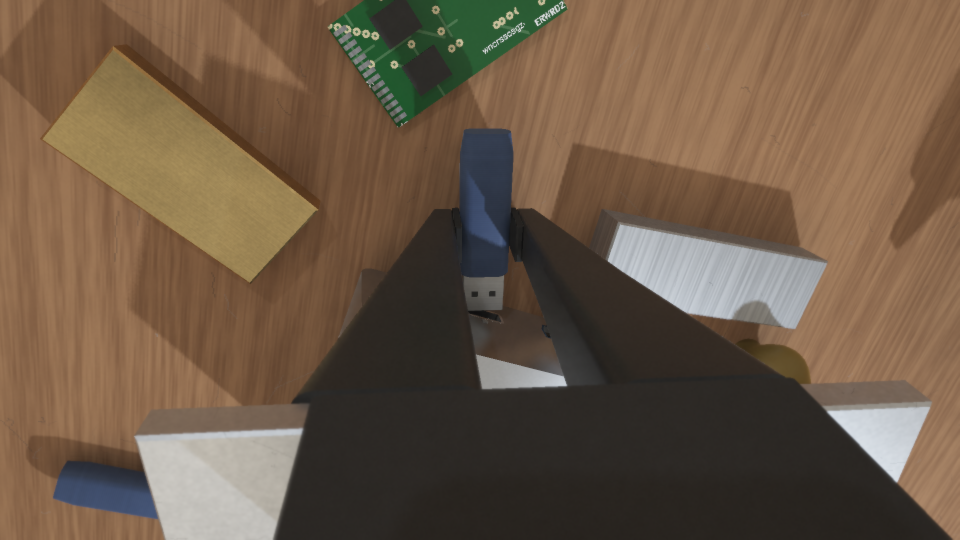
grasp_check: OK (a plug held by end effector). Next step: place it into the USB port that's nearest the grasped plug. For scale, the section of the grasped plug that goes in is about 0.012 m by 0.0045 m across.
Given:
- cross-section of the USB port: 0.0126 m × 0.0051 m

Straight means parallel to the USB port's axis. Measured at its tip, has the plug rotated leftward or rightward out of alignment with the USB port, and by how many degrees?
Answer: Rightward, 19°
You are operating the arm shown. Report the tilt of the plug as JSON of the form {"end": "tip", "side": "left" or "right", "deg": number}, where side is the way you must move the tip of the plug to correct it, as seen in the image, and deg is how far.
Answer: {"end": "tip", "side": "left", "deg": 19}
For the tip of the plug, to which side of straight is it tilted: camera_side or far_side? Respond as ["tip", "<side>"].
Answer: ["tip", "far_side"]
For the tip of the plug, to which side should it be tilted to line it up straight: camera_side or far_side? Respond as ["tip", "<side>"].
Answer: ["tip", "camera_side"]
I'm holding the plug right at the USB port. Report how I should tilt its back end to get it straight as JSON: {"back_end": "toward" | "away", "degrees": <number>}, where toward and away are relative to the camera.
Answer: {"back_end": "away", "degrees": 9}
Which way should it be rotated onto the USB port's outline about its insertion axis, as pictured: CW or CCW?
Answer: CCW
